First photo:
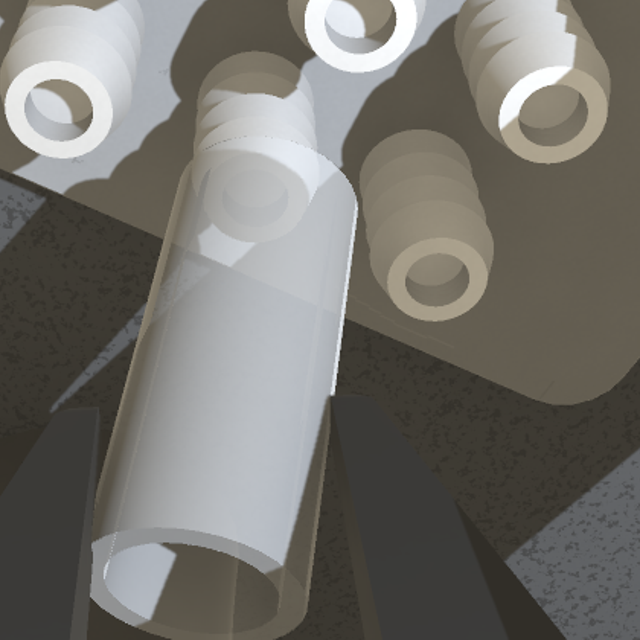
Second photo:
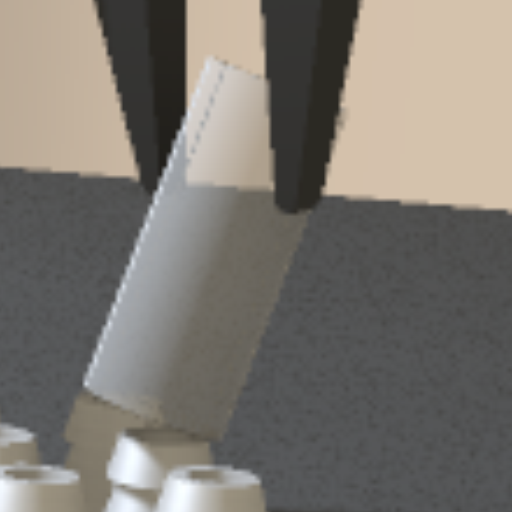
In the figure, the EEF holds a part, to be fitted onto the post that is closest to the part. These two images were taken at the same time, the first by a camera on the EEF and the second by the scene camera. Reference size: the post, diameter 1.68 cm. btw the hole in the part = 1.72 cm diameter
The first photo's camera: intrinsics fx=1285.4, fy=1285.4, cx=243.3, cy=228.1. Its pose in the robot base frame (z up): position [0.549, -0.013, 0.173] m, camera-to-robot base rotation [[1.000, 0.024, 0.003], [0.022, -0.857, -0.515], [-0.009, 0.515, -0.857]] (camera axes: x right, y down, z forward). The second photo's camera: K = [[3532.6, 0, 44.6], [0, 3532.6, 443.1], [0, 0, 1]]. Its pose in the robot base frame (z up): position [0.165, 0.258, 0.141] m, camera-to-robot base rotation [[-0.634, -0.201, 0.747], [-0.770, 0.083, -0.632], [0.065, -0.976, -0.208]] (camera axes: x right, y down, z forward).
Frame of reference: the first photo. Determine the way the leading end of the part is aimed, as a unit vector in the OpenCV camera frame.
[0.15, -0.72, 0.68]
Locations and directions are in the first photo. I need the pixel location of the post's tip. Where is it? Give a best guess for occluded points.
[255, 198]
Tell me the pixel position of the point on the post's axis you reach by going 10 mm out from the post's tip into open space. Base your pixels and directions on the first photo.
[255, 240]
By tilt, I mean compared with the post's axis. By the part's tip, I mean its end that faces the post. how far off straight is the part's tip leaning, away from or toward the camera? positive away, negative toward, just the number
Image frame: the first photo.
-15°
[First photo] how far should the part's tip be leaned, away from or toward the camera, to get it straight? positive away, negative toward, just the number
+15°
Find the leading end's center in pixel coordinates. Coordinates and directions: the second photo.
[152, 413]
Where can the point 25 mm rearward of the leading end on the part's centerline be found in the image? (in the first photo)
[236, 361]
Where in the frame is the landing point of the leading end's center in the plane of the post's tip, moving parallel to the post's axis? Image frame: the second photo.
[150, 435]
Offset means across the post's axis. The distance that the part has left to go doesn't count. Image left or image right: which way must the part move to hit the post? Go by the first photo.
Image left
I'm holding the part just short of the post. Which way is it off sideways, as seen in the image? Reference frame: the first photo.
Right.
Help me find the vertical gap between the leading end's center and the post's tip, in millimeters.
3.4
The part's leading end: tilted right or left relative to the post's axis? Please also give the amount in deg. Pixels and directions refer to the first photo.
8 deg right
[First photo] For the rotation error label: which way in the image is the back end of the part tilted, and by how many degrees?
Left, 8°
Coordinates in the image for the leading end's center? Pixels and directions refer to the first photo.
[267, 202]
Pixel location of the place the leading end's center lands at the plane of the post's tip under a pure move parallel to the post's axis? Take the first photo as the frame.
[267, 188]
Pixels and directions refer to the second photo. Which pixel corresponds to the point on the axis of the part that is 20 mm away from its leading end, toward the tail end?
[199, 289]
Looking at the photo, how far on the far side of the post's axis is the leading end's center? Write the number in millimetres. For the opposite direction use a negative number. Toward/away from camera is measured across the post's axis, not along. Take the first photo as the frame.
-1.4
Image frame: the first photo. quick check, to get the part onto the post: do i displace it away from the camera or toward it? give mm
away from the camera, 1.4 mm
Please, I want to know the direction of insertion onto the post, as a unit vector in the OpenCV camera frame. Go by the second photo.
[-0.07, 0.98, 0.21]
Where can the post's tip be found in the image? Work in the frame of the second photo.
[164, 436]
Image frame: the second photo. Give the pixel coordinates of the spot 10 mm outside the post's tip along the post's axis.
[169, 371]
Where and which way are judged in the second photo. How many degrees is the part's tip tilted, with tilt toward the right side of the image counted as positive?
-17°
